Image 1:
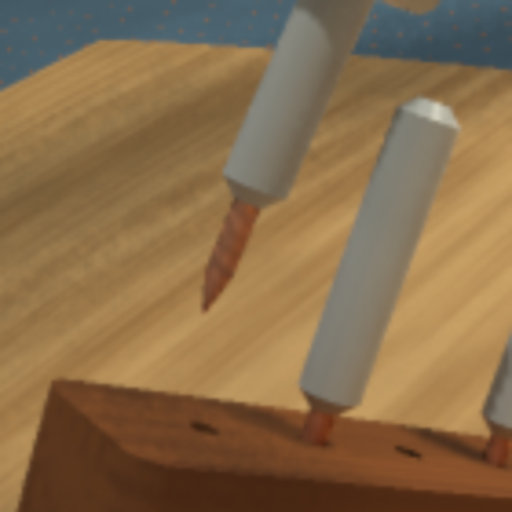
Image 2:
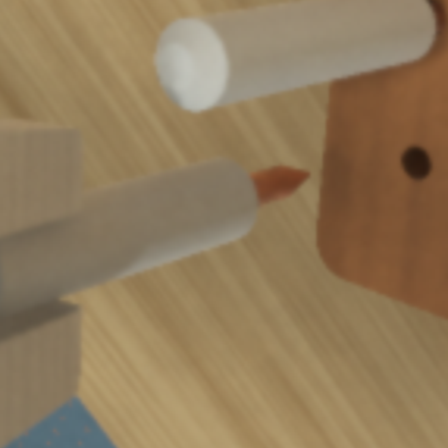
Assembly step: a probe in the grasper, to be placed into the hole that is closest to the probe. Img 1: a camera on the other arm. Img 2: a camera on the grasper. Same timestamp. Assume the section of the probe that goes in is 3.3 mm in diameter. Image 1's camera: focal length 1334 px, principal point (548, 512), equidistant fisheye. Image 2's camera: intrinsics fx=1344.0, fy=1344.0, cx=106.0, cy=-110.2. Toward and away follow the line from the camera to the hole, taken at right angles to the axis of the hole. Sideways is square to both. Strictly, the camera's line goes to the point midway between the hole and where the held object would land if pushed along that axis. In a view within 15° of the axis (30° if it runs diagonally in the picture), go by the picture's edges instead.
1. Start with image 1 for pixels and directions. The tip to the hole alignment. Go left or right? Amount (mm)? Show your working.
Tip at (203, 313), hole at (204, 428)
Gap along the axis ≈ 11.6 mm
Pushed straight in, it lands at (173, 407)
Its miss has a component of 35.9 px left
Scale that way ≈ 8.68 px/mm
Offset = 35.9 / 8.68 = 4.1 mm
=> right, 4.1 mm
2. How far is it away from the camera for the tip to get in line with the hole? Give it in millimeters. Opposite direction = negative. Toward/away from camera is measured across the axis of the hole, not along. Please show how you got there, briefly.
Image 1: tip at (203, 313), hole at (204, 428)
Image 2: tip at (308, 173), hole at (416, 162)
Let g be the gap along the axis, d the offset away from image 1's camera, and s the offset to the right in image 1
s ≈ -4.1 mm
In image 1 it looks 12.4 mm out along the axis: 0.97 g + 0.26 d = 12.4
In image 2 it looks -2.5 mm across the axis (down is positive): -0.92 d - 0.39 s = -2.5
Solving: g = 11.6 mm, d = 4.5 mm
=> -4.5
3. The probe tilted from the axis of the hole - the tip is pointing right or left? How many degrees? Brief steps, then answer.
Tip at (203, 313)
30 mm back along its center line: (306, 67)
If it were straight, that would be at (290, 61)
The difference has a component of 16.8 px right
At about 8.95 px/mm, that's 16.8 / 8.95 = 1.9 mm
Its rear end leans asin(1.9 / 30) = 4° that way, so its tip points left
=> left, 4°
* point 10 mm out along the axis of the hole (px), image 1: (231, 345)
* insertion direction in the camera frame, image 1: [-0.35, 0.91, 0.23]
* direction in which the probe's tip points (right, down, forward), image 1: [-0.41, 0.88, 0.23]
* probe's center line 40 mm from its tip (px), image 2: (54, 247)
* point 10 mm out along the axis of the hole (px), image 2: (366, 179)
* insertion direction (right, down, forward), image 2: [0.68, -0.03, 0.73]
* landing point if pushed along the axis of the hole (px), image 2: (367, 154)
